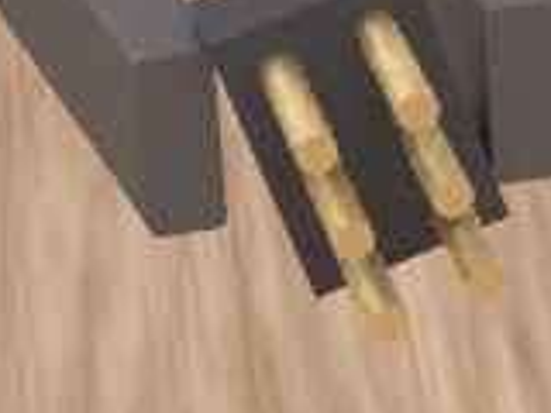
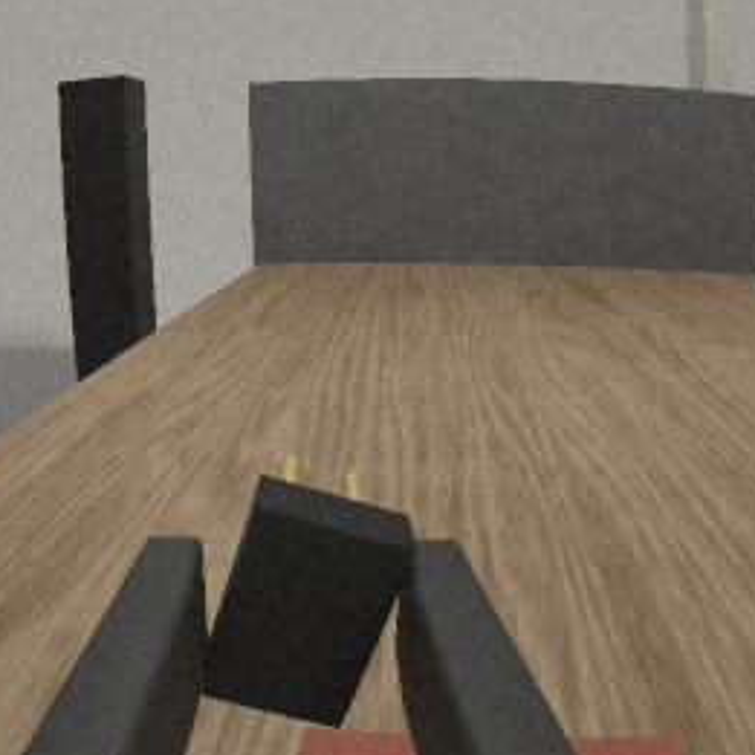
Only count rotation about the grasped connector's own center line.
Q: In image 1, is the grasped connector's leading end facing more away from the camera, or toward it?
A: Toward
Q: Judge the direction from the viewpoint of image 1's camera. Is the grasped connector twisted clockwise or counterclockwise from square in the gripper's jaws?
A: Counterclockwise
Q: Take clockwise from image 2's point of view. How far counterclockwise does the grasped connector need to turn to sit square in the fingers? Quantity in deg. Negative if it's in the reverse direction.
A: 17
